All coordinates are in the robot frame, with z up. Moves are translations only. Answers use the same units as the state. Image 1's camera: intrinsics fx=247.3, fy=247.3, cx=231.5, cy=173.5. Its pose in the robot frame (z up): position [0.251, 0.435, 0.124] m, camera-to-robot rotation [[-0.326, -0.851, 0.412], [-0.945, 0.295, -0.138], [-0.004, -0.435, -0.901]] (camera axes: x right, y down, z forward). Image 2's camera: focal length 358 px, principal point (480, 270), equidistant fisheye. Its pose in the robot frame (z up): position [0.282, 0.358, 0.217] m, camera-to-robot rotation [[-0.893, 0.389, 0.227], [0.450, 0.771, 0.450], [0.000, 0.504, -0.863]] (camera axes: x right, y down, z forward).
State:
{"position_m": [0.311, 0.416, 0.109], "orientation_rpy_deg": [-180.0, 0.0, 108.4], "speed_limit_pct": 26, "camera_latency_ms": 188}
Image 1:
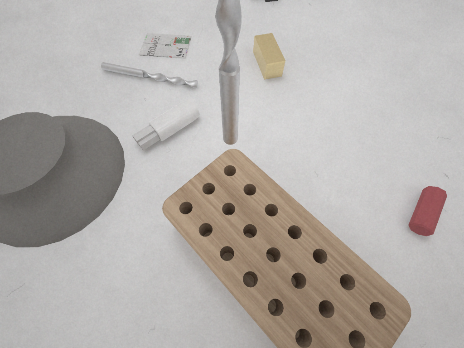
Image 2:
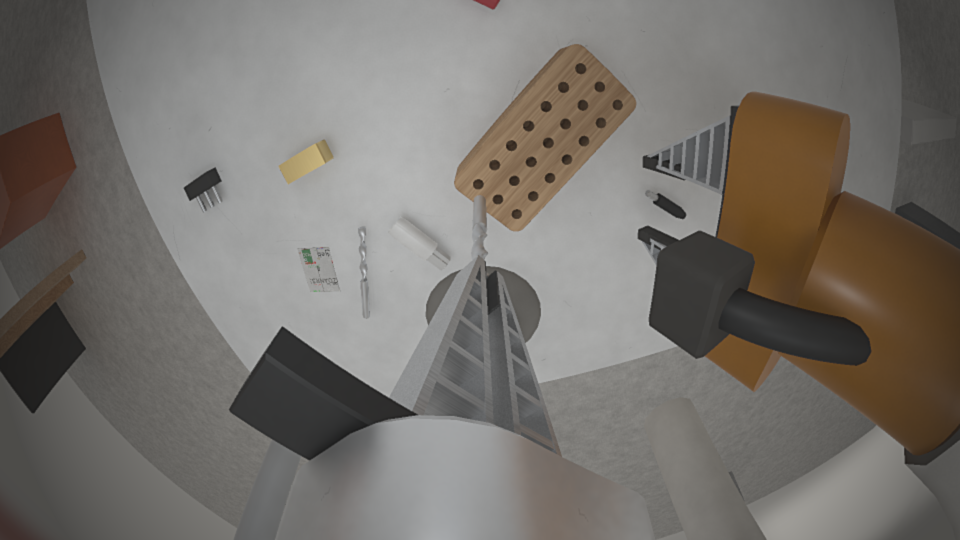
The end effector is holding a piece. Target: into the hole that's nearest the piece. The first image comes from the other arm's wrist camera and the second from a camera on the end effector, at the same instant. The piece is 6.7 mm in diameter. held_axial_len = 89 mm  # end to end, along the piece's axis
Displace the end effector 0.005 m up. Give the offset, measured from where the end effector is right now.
[0.000, 0.000, 0.005]
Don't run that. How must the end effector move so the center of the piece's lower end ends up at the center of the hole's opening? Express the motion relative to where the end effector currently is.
[0.001, 0.000, -0.034]
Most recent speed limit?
26%
